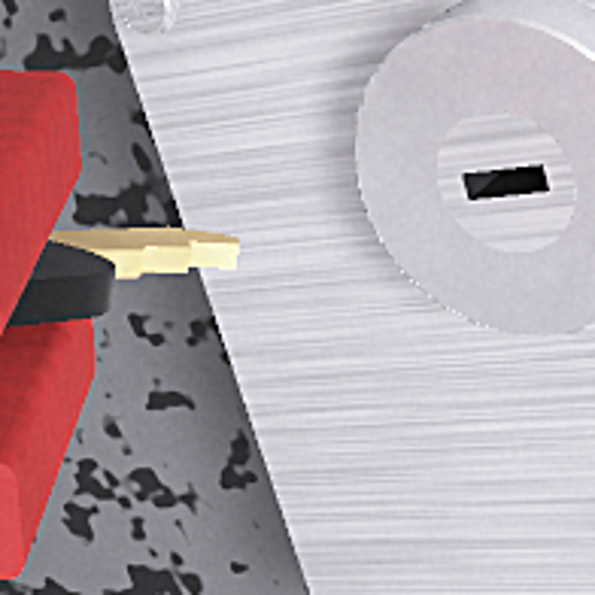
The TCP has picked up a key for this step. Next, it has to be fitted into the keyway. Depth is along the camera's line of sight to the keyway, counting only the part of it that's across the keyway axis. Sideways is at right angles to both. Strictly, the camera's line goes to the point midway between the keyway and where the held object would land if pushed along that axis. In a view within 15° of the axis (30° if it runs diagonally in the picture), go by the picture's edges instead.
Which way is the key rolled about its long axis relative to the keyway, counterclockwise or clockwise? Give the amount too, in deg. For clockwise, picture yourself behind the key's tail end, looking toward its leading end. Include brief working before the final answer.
Across its leading end, its midline runs from (224, 259) to (228, 235)
Matched to the keyway, that would run from (227, 259) to (225, 235)
So it's rolled about 17° clockwise
Final answer: clockwise, 17°

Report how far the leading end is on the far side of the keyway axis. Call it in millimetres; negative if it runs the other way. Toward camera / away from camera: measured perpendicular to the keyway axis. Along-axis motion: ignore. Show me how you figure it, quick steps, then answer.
Leading end at (226, 247), keyway at (505, 182)
Gap along the axis ≈ 20.5 mm
Pushed straight in, it lands at (341, 161)
Its miss has a component of 113.2 px away from the camera
Scale that way ≈ 8.9 px/mm
Offset = 113.2 / 8.9 = 12.7 mm
Final answer: 12.7

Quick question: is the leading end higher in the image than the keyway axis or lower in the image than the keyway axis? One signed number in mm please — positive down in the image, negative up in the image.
-11.0

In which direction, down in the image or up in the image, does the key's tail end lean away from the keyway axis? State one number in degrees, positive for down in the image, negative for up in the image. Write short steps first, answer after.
Leading end at (226, 247)
20 mm back along its center line: (65, 256)
If it were straight, that would be at (86, 350)
The difference has a component of 86.2 px up in the image
At about 13.4 px/mm, that's 86.2 / 13.4 = 6.4 mm
Its tail end leans asin(6.4 / 20) = 19° that way, so its leading end points down in the image
Final answer: -19

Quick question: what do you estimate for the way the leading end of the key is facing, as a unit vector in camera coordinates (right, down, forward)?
[0.44, -0.05, 0.90]

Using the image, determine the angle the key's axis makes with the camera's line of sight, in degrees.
37°
